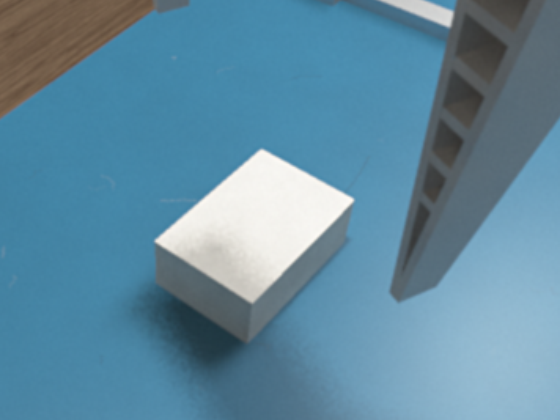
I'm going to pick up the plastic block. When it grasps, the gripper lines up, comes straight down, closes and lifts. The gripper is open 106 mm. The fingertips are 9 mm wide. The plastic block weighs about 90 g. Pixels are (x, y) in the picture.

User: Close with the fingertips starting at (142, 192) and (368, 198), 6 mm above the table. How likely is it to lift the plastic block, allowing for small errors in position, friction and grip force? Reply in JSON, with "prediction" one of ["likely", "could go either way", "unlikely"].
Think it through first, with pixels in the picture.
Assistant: Way in: clear.
The fingers overlap it by 21 mm from their tips.
They meet a corner or a slope.
That's too steep for friction to hold.
Answer: {"prediction": "unlikely"}
